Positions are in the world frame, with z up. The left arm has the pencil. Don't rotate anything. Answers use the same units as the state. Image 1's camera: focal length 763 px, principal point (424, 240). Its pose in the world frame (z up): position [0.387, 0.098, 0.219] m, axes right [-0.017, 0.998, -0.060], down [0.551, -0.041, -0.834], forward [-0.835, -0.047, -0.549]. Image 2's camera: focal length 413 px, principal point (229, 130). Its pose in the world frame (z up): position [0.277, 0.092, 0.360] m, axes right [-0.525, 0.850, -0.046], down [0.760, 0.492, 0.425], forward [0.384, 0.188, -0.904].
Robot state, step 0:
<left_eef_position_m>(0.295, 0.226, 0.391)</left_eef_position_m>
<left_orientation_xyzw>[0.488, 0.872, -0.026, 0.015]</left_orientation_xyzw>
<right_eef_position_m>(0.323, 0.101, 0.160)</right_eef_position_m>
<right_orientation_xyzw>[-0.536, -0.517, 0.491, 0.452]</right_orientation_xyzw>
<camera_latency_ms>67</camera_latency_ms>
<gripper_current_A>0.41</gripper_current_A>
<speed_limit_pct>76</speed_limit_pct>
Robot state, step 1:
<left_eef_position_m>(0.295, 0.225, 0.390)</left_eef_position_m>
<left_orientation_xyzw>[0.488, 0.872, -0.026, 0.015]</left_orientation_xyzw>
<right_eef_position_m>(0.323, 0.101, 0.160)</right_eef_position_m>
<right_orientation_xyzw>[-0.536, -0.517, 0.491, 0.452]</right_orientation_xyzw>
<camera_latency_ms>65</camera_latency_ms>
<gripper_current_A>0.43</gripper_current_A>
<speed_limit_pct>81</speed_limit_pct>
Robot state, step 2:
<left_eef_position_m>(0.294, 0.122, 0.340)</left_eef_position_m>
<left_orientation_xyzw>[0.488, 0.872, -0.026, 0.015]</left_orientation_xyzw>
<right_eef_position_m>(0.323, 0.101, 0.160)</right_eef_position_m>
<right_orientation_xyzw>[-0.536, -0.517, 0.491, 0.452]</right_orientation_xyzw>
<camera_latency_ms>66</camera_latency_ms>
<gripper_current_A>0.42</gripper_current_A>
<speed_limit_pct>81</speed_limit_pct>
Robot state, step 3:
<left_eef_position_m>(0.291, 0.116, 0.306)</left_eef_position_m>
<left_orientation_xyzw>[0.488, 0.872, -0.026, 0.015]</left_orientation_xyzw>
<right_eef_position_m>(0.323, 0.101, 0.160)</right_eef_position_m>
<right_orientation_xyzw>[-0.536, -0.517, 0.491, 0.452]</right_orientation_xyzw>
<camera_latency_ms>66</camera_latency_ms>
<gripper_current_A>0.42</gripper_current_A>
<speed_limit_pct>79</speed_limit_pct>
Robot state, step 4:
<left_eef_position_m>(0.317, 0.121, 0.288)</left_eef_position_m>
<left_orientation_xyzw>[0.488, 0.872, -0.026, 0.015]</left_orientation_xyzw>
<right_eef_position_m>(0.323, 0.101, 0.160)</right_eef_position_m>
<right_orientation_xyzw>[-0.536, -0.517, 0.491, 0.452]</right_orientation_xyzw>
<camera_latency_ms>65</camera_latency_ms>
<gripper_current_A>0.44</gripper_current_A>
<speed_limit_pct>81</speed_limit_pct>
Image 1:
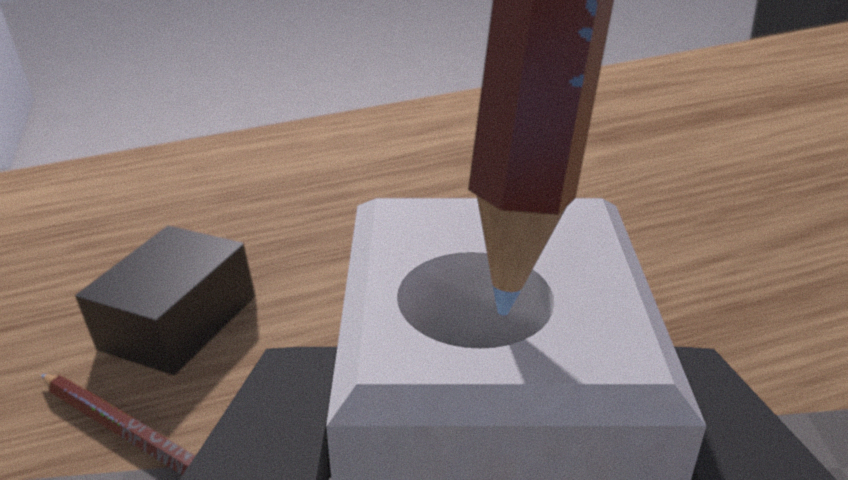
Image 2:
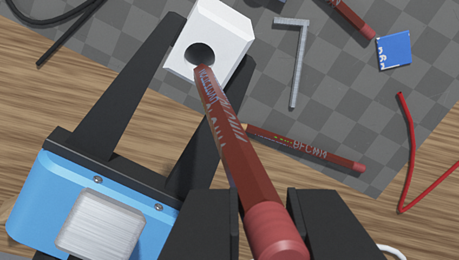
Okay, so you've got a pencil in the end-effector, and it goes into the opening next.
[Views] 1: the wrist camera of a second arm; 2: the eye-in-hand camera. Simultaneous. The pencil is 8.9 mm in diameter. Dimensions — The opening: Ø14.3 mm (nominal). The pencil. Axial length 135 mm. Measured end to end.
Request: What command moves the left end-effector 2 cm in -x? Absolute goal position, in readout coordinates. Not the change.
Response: (0.297, 0.121, 0.288)
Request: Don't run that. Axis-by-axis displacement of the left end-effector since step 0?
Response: (0.022, -0.105, -0.103)
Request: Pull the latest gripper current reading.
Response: 0.44 A
